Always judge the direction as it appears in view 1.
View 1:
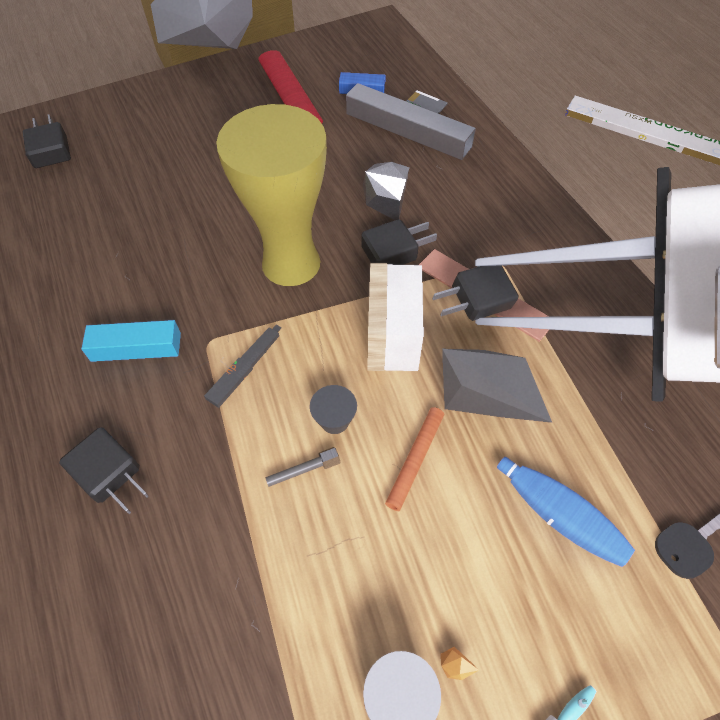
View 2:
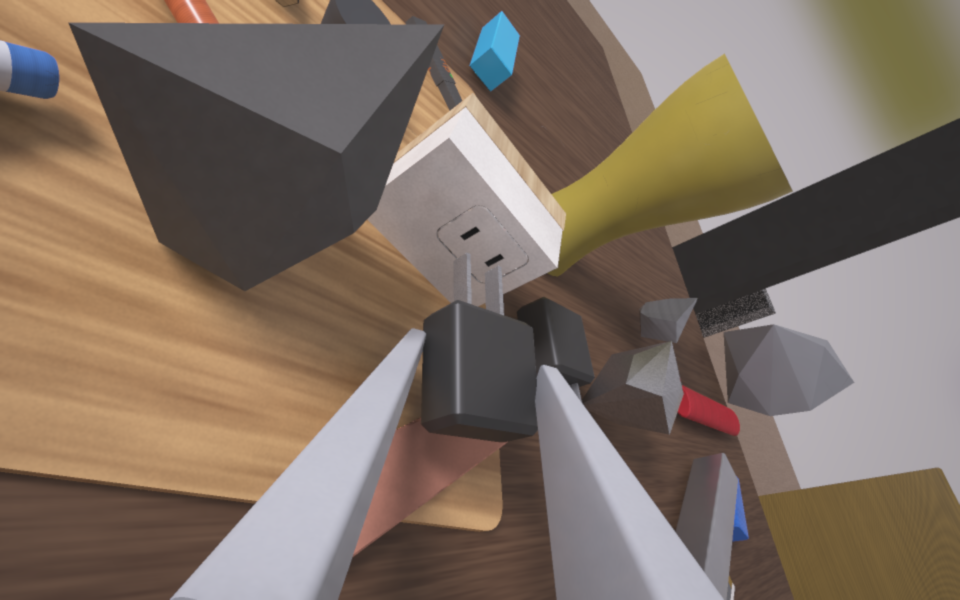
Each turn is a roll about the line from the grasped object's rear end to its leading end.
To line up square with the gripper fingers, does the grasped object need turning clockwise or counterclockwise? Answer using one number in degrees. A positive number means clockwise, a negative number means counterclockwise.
31
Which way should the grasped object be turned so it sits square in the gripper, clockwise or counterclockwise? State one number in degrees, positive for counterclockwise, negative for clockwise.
-31
